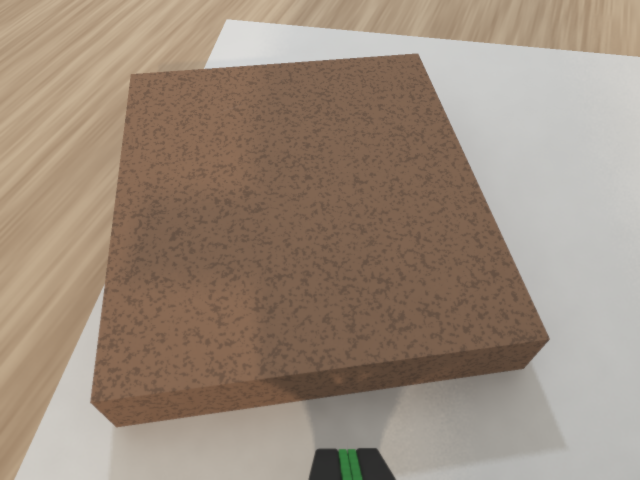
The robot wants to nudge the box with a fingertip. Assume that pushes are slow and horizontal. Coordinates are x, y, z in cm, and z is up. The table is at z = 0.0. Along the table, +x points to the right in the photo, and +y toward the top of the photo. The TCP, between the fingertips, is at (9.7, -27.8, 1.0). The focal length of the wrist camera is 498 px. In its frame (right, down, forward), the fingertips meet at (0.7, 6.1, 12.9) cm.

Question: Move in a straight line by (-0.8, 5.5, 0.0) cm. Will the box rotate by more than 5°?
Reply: No

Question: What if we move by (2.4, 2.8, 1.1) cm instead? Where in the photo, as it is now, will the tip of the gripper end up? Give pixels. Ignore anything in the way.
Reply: (431, 355)

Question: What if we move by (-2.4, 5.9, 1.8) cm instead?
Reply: (263, 248)

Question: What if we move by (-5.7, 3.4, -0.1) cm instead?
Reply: (153, 353)

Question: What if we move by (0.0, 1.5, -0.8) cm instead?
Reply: (344, 425)
